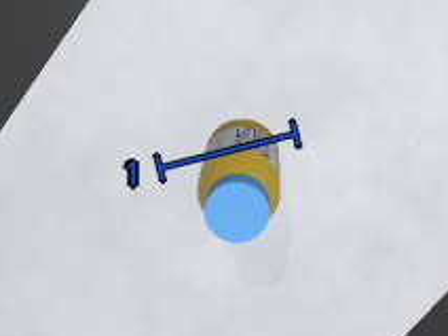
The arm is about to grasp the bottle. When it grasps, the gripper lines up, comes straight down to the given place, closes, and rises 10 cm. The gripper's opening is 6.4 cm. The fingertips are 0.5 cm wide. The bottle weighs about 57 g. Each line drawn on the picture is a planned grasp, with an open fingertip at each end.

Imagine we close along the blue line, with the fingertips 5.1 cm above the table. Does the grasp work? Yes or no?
No
